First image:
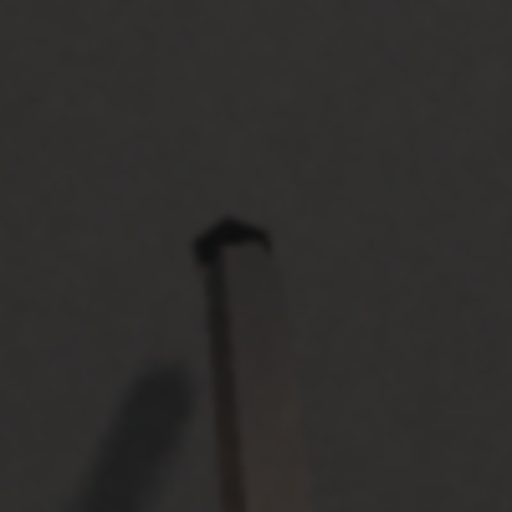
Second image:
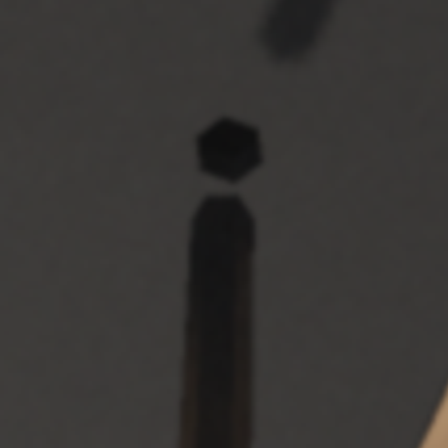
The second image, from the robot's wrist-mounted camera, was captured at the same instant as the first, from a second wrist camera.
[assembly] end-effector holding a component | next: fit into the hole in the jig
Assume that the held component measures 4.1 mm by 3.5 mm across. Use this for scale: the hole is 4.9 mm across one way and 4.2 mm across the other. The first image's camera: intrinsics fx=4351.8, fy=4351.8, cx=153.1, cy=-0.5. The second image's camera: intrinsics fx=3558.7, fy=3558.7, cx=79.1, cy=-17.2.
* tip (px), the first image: [243, 274]
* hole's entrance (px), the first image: [233, 257]
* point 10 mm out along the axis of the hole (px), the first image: [234, 327]
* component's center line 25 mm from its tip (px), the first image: [261, 456]
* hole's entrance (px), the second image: [229, 150]
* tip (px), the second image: [222, 217]
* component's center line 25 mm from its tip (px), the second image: [217, 392]
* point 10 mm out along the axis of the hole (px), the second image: [231, 206]
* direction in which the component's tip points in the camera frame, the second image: [0.05, -0.34, 0.94]
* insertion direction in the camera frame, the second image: [0.02, -0.31, 0.95]
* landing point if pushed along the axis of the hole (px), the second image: [221, 176]
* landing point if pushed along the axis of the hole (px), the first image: [242, 225]

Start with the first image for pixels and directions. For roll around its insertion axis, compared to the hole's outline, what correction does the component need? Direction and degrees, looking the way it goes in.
Clockwise 23.3°

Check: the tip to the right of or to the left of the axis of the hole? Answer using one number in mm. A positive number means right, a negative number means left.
0.5

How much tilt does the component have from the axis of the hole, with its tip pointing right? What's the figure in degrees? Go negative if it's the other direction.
-1.5

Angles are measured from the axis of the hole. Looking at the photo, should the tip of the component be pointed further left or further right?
It should be pointed further right.

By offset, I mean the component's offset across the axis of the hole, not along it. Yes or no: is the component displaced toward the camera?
Yes
